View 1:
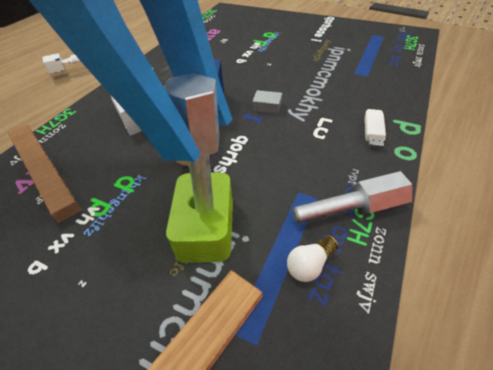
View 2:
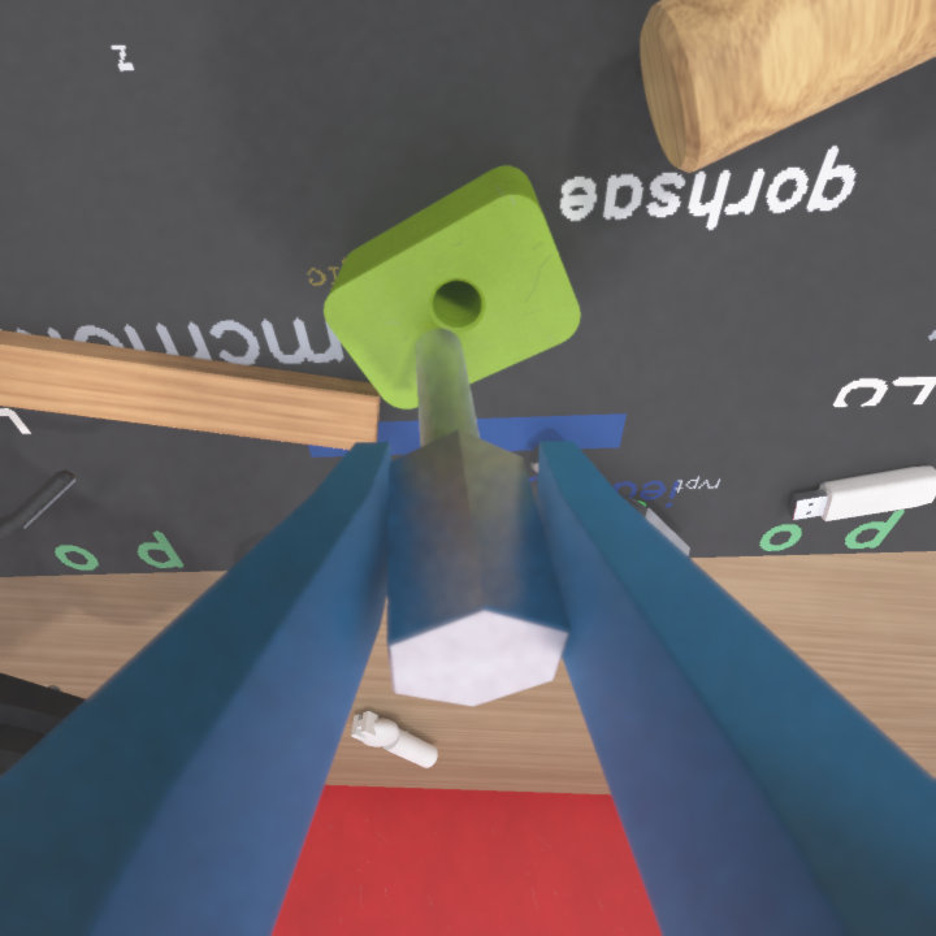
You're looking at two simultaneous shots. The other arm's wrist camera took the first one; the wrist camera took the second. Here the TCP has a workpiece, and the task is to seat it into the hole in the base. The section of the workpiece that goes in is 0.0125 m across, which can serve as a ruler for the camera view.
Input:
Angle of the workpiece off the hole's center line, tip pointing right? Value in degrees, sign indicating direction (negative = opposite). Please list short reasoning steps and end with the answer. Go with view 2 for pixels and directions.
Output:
Tip at (438, 347)
50 mm back along its center line: (454, 474)
If it were straight, that would be at (429, 474)
The difference has a component of 25.2 px right
At about 5.16 px/mm, that's 25.2 / 5.16 = 4.9 mm
Its tail end leans asin(4.9 / 50) = 6° that way, so its tip points left
=> -6
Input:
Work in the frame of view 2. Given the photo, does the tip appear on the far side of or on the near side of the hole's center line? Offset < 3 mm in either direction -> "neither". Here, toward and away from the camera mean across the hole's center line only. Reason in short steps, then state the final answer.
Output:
View 2: tip at (438, 347), hole at (457, 306)
View 1: tip at (204, 208), hole at (197, 201)
Let g be the gap along the axis, d the offset away from view 2's camera, and s the offset to the right in view 2
s ≈ -4.4 mm
In view 2 it looks 10.5 mm out along the axis: 0.41 g + 0.91 d + 0.03 s = 10.5
In view 1 it looks -6.0 mm out along the axis: 0.65 g - 0.57 d + 0.5 s = -6.0
Solving: g = 3.2 mm, d = 10.3 mm
=> far side
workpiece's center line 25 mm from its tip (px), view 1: (201, 181)
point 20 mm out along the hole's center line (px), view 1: (192, 182)
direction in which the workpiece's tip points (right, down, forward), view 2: [-0.10, -0.67, 0.74]
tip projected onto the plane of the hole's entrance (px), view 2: (438, 341)
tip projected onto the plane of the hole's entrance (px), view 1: (205, 211)
